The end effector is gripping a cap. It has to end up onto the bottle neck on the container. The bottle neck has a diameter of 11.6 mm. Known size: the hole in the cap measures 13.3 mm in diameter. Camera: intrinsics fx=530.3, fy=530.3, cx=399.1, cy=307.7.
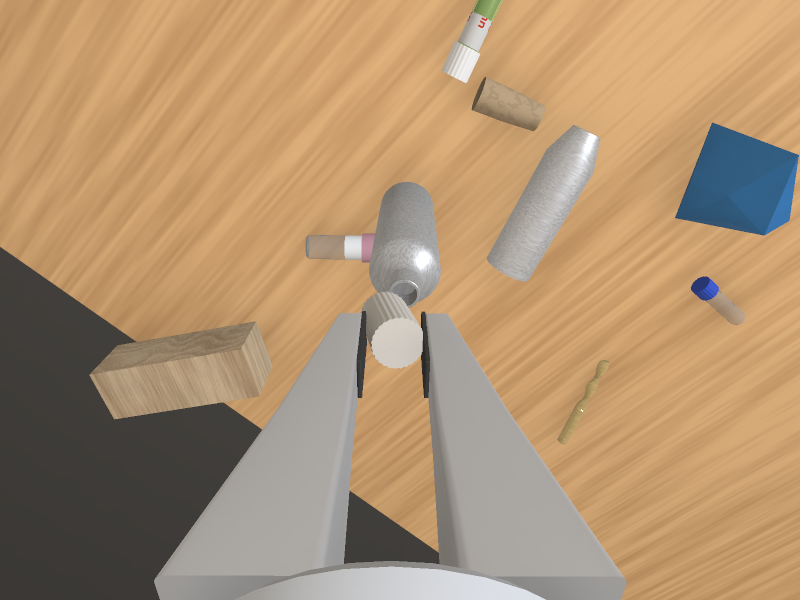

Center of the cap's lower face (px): (384, 314)
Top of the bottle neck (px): (404, 294)
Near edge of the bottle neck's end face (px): (405, 280)
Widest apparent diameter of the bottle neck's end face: 32 px
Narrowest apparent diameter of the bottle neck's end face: 29 px
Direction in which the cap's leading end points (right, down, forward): [-0.19, -0.32, 0.93]
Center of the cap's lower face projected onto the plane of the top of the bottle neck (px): (385, 306)
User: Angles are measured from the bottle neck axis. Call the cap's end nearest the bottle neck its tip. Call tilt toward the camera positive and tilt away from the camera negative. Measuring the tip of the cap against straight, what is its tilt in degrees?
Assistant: -9°
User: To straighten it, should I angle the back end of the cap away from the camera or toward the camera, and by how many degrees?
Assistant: Away from the camera, 9 degrees
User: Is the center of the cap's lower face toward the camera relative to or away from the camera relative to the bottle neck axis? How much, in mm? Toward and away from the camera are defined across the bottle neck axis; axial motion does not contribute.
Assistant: Away, 5.2 mm
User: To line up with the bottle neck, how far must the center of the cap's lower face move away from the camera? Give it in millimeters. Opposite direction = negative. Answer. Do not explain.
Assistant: -5.2
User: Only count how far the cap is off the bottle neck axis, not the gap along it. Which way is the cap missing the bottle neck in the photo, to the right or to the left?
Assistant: It's missing it to the left.
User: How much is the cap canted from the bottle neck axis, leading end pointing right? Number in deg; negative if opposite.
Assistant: -11
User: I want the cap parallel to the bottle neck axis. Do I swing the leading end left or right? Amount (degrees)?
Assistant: Right, 11 degrees
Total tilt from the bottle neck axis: 15 degrees
